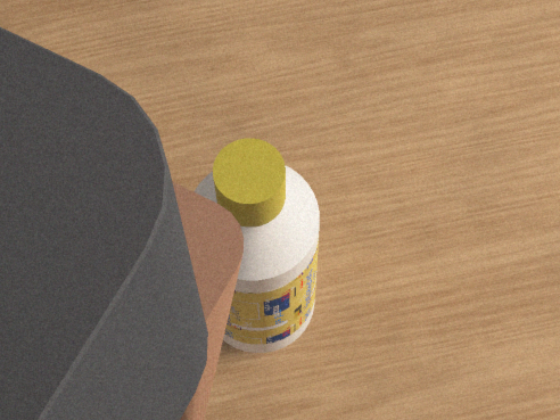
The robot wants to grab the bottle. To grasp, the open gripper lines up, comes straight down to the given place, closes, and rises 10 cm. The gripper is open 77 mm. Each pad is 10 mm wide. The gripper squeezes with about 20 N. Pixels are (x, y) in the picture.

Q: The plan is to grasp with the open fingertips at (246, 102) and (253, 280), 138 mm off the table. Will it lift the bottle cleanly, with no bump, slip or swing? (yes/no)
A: yes
